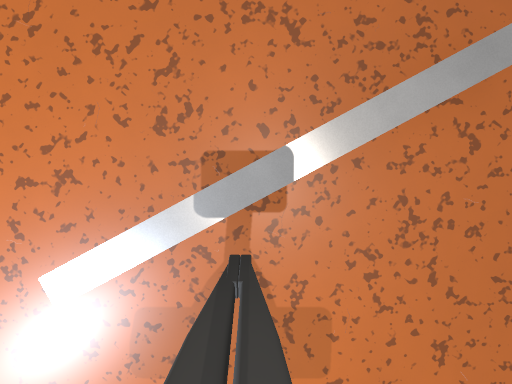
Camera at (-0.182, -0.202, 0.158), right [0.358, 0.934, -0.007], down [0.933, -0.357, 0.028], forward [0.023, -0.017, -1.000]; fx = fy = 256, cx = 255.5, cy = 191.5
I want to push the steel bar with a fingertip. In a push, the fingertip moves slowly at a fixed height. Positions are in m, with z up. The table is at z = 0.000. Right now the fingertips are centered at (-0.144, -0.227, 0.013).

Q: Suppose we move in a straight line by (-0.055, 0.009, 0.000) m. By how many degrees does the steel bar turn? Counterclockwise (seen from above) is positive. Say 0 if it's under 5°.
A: -13
